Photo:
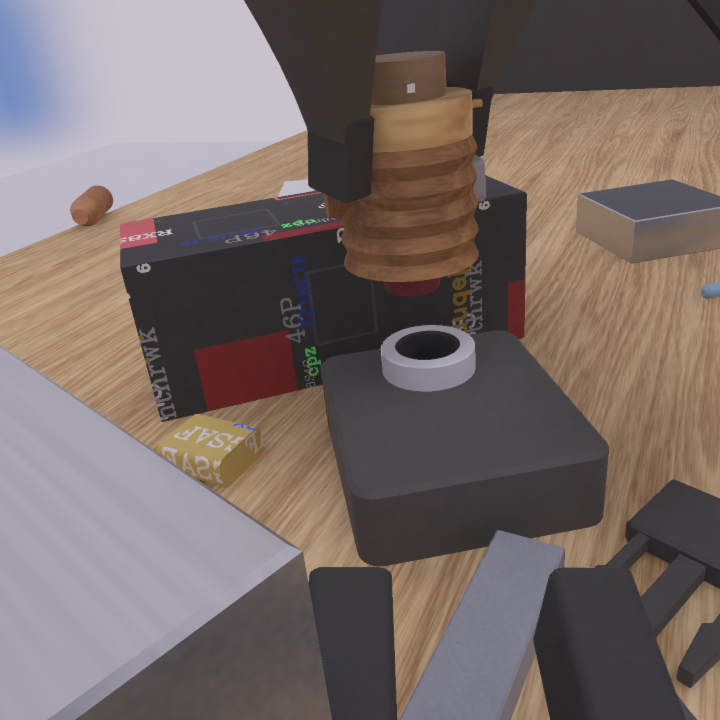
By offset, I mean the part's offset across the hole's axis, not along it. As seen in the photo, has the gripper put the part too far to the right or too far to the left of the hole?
It has put it too far to the left.
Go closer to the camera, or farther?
Farther.
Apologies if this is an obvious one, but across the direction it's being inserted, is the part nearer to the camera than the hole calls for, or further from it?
nearer
